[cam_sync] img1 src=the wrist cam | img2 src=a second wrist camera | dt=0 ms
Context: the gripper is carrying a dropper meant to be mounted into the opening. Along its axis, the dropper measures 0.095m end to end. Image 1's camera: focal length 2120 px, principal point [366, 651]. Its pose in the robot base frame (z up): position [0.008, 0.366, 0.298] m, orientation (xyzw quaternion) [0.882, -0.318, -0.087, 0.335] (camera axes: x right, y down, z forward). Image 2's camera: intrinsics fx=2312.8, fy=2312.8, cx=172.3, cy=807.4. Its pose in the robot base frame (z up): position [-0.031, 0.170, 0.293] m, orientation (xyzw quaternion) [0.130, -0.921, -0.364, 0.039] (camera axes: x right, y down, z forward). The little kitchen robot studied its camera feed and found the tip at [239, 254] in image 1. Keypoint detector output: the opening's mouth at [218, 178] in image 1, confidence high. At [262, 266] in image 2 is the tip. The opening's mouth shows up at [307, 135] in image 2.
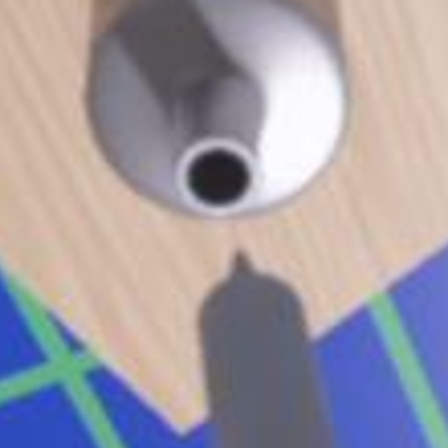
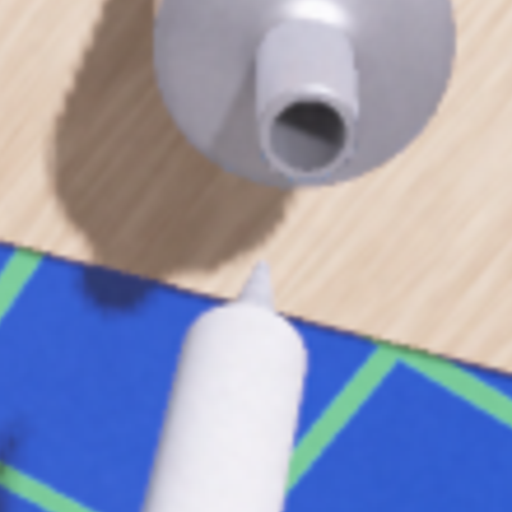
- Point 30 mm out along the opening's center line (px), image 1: [220, 311]
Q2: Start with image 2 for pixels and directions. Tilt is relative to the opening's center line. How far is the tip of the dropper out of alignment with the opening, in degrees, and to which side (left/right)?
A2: 6.3 degrees, right
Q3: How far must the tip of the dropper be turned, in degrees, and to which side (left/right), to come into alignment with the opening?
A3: 6.3 degrees, left
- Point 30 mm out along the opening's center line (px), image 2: [314, 285]
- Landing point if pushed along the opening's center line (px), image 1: [236, 143]
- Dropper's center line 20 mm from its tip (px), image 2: [238, 380]
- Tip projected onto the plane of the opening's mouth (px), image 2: [260, 141]
